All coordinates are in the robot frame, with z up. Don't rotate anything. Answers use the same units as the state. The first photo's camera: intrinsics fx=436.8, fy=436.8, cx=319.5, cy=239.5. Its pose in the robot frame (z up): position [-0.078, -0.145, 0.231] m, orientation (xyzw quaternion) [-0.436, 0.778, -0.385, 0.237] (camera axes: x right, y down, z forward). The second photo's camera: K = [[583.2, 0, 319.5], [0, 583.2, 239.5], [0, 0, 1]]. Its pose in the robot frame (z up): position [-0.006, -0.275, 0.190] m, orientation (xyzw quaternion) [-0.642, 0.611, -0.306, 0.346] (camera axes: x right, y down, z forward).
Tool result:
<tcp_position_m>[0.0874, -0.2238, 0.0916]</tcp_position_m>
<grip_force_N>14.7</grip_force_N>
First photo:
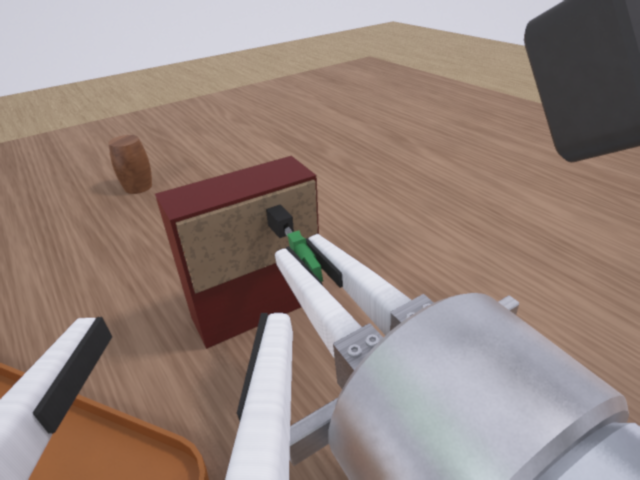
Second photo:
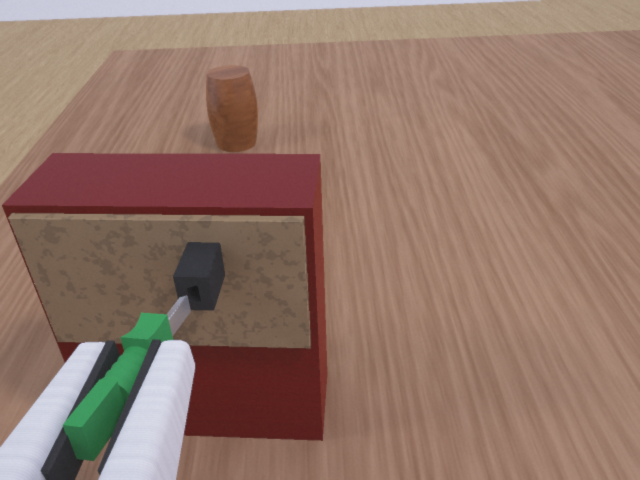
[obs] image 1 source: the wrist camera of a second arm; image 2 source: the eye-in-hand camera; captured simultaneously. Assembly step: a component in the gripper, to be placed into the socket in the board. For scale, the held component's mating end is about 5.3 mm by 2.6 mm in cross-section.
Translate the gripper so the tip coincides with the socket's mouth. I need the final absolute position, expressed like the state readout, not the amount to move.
[0.0916, -0.2251, 0.0913]
